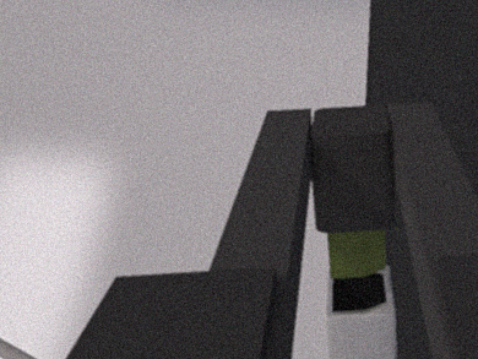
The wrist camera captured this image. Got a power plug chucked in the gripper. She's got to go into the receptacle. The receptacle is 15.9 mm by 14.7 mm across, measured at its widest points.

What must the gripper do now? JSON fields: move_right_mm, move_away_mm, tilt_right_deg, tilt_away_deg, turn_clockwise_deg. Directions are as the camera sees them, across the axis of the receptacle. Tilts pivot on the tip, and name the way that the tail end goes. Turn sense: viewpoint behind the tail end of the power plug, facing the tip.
{"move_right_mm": -0.1, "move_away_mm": 0.0, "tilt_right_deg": 0, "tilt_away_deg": 0, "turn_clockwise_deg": 0}
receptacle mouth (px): (358, 289)
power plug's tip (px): (357, 257)
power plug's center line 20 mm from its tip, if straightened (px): (354, 193)
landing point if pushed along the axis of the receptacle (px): (359, 289)
